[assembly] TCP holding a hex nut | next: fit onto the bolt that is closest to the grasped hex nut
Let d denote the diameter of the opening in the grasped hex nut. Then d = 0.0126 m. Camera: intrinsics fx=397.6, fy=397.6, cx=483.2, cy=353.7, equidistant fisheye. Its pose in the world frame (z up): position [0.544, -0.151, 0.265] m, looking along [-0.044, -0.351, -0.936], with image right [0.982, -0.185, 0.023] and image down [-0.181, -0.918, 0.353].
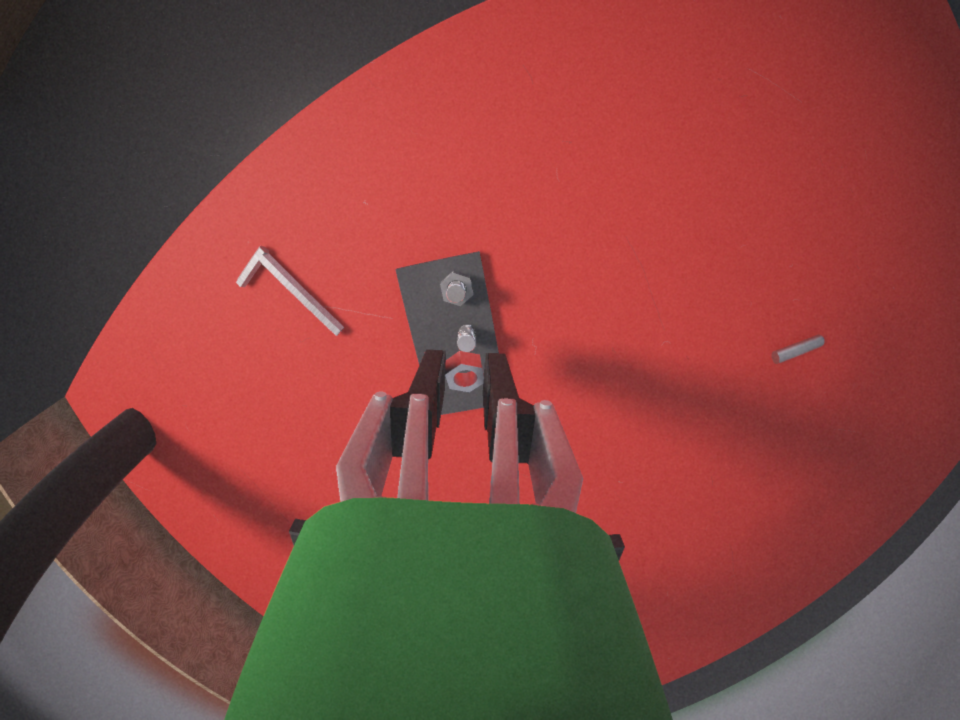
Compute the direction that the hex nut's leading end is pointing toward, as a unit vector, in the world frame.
[-0.01, 0.39, -0.92]
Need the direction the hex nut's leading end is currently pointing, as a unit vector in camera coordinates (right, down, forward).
[-0.11, -0.68, 0.73]
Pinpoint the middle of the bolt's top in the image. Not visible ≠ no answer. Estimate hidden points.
(466, 343)
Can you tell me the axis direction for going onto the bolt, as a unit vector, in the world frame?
[0.00, 0.00, -1.00]
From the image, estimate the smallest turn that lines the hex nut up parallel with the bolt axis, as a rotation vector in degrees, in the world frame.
[-23, -1, 0]
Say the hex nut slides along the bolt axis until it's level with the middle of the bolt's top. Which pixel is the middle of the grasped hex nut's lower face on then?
(465, 343)
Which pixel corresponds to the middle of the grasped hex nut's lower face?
(463, 365)
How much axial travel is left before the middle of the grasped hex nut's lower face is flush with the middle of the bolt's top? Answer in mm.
36.3 mm
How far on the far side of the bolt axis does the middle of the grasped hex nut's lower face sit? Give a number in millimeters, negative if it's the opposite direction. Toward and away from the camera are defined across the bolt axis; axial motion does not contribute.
-0.5
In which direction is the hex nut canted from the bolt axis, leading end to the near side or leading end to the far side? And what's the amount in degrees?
22 degrees to the near side
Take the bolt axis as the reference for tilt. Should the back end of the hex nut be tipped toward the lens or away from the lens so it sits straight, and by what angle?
Toward the lens, 22°
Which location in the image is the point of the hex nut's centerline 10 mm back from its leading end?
(465, 378)
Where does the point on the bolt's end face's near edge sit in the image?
(466, 335)
